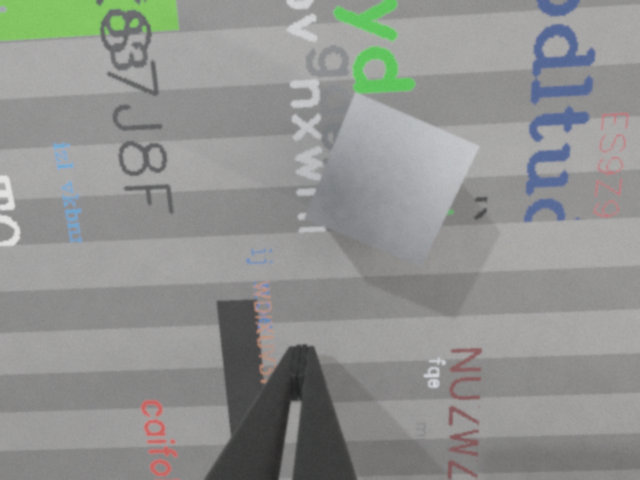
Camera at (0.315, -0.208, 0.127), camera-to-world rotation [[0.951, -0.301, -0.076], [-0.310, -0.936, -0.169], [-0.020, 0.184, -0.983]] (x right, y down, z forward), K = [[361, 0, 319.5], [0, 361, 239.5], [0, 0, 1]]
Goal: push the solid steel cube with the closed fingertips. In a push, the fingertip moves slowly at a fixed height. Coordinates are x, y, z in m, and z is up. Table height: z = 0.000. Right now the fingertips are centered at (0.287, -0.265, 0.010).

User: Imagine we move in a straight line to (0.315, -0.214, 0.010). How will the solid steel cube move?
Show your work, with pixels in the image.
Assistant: The push goes from (302, 355) to (334, 190).
In the image, it goes mostly up.
The center of mass is at (380, 181).
The push's line passes left of the center of mass.
Pushing up, left of the center of mass, turns it clockwise.
Answer: It slides, and turns clockwise by about 25° (seen from above).
